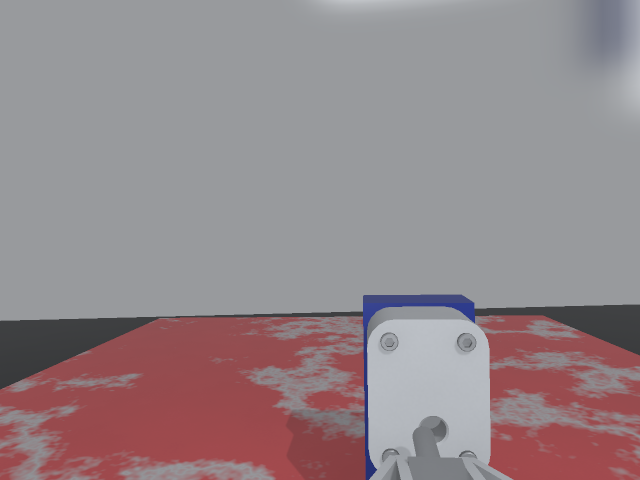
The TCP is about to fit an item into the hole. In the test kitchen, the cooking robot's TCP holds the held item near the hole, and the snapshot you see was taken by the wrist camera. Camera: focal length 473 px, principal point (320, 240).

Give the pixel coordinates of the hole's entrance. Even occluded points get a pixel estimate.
(433, 431)

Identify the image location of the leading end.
(423, 436)

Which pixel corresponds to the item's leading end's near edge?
(420, 426)

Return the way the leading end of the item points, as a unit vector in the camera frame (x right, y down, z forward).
[0.10, -0.06, 0.99]

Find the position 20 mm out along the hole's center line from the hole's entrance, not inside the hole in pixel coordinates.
(447, 471)

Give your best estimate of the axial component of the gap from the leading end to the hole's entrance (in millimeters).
8.0 mm

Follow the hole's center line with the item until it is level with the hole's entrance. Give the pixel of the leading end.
(419, 422)

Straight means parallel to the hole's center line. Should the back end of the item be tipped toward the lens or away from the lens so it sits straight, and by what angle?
Toward the lens, 2°

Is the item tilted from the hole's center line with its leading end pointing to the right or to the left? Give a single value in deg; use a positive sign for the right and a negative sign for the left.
1

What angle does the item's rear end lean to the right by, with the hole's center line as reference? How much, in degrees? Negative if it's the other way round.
-1

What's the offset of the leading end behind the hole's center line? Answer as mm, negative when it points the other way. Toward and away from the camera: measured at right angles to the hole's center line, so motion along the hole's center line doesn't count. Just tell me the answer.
-2.8

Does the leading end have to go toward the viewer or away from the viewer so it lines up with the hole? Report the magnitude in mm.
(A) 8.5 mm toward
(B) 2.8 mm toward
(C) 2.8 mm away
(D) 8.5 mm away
C

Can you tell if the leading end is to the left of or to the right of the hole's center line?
left

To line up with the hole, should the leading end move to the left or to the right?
right
